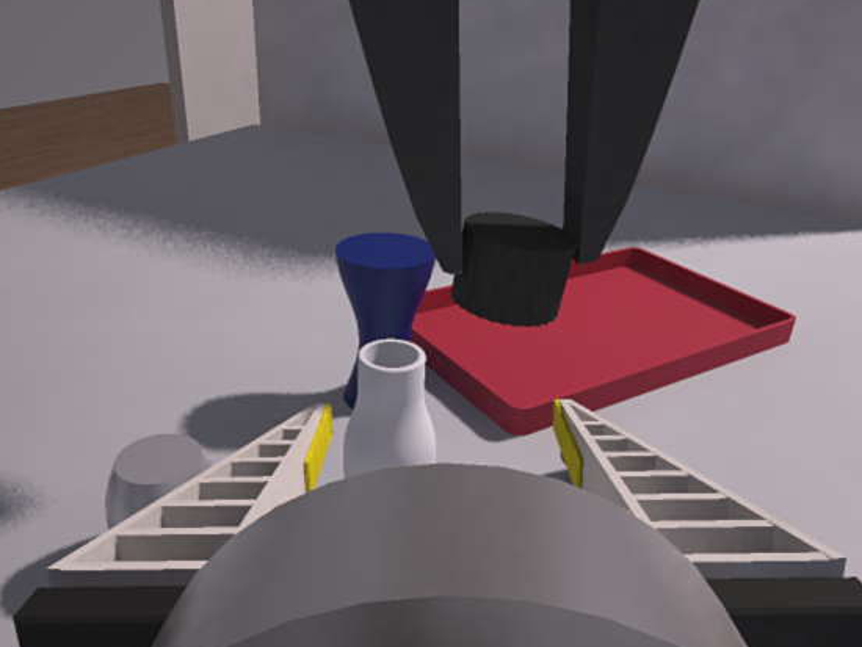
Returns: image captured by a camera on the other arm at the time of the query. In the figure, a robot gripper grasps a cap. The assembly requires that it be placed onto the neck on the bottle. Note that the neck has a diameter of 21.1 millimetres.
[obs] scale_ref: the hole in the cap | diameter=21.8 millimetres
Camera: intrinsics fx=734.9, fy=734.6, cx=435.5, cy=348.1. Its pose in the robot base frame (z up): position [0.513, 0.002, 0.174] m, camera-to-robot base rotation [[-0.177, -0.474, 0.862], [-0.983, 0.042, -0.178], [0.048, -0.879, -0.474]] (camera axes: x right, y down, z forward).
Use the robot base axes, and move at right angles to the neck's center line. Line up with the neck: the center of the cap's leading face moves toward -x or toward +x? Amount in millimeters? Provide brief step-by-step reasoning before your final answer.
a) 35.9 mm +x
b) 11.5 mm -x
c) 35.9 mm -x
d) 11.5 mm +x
Move to the right ≈ -30.7 mm, along [-0.21, -0.98, 0.00]
Move away from the viewer ≈ 30.1 mm, along [0.98, -0.21, 0.00]
x: -30.7 × -0.21 + 30.1 × 0.98 = 35.9 mm
Answer: a
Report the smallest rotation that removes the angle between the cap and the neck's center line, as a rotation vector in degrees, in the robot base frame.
[-7, 0, 0]
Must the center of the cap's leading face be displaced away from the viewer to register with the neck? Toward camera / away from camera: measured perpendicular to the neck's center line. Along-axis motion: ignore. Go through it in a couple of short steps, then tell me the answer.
Bottom at (504, 302), neck at (391, 354)
Gap along the axis ≈ 33.7 mm
Pushed straight on, it lands at (493, 413)
Its miss has a component of 52.5 px toward the viewer
Scale that way ≈ 1.74 px/mm
Offset = 52.5 / 1.74 = 30.2 mm
Answer: Yes
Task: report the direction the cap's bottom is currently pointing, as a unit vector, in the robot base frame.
[0.00, 0.12, -0.99]
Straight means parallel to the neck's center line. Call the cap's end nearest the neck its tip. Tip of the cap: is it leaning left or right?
Left.
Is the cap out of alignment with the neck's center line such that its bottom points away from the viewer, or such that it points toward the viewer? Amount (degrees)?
1 deg toward
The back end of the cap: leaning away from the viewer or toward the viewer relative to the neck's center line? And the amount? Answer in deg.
1 deg away
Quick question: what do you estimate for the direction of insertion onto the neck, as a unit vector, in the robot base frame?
[0.00, 0.00, -1.00]
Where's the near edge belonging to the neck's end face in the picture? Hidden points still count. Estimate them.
(388, 370)
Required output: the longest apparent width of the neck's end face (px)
65
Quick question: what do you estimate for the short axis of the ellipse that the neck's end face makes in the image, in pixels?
31
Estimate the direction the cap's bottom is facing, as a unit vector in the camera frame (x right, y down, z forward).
[-0.16, 0.88, 0.45]
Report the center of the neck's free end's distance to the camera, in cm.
23.0 cm
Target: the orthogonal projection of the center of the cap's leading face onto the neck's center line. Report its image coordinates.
(394, 253)
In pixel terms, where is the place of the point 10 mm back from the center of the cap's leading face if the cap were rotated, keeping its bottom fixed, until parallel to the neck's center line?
(507, 265)
